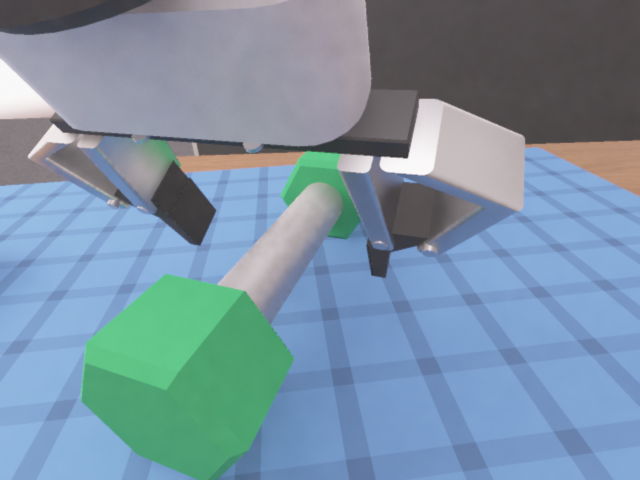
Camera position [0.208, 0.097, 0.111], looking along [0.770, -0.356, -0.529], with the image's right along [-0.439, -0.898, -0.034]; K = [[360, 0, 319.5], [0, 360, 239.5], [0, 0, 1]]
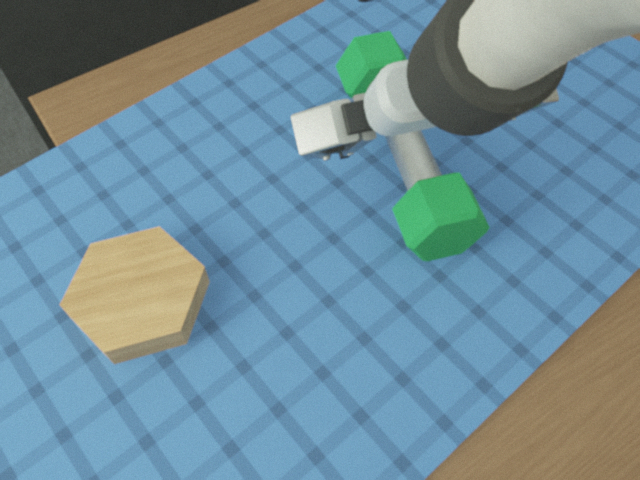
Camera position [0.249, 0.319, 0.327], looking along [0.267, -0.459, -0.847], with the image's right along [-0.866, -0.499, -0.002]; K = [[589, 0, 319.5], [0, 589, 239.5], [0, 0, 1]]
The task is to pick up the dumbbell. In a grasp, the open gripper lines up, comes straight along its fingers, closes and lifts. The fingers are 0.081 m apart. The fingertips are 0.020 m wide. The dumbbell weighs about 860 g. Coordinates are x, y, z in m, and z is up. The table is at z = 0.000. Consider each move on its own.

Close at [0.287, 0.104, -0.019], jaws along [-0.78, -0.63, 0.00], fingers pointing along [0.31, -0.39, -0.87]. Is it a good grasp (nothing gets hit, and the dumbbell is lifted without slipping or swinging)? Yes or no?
No

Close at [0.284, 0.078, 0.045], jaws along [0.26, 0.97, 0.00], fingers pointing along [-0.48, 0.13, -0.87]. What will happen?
A finger hits the dumbbell on the way in.

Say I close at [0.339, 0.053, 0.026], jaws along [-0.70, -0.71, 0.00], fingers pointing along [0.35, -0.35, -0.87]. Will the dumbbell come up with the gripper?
Yes.

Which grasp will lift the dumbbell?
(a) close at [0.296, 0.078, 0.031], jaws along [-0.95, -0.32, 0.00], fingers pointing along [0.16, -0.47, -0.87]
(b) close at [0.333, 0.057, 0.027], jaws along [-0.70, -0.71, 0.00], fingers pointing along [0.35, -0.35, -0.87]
(b)

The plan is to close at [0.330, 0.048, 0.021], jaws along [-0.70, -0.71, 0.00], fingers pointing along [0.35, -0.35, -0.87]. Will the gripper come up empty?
No

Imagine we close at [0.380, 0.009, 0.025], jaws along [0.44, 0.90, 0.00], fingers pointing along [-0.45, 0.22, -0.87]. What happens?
It swings in the fingers, since they grip too far from its center of mass.

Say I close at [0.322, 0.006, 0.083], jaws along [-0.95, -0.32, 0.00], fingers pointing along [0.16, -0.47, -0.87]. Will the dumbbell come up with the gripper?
No.

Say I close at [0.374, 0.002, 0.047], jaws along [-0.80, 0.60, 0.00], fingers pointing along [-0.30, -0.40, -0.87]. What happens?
It slips out of the fingers as they lift.

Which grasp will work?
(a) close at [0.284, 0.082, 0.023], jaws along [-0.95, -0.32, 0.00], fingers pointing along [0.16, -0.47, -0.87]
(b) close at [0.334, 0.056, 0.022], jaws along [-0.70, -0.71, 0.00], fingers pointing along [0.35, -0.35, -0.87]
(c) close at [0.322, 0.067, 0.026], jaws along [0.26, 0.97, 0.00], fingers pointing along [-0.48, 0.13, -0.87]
(b)
